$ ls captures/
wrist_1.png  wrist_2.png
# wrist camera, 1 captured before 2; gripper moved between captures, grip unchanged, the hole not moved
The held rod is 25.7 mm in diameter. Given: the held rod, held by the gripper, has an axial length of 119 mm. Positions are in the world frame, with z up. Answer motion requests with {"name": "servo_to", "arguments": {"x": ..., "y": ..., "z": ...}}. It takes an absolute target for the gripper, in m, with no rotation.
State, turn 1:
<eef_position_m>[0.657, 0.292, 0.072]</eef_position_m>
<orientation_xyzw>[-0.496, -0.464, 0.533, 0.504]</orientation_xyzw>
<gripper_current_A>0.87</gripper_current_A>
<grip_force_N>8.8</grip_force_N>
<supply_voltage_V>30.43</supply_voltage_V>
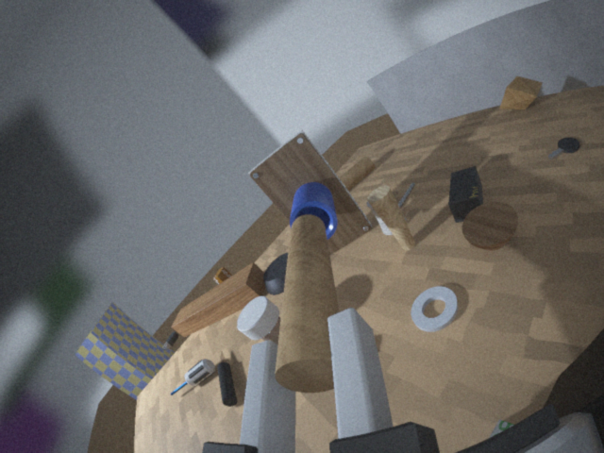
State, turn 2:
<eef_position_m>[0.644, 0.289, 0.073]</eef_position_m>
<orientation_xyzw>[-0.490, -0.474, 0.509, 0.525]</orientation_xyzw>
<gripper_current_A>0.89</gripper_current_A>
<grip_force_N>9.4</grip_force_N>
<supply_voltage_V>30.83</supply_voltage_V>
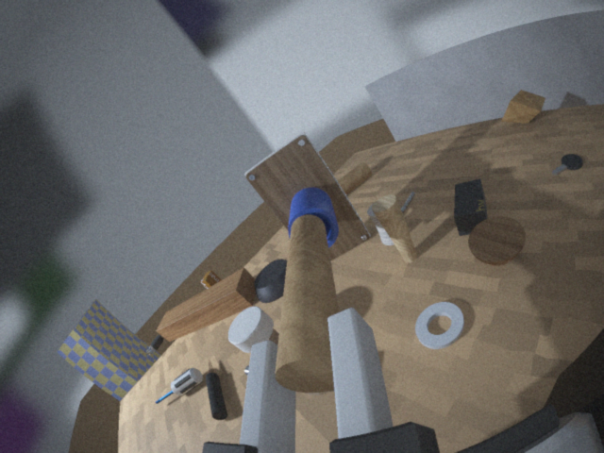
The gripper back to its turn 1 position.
{"name": "servo_to", "arguments": {"x": 0.657, "y": 0.292, "z": 0.072}}
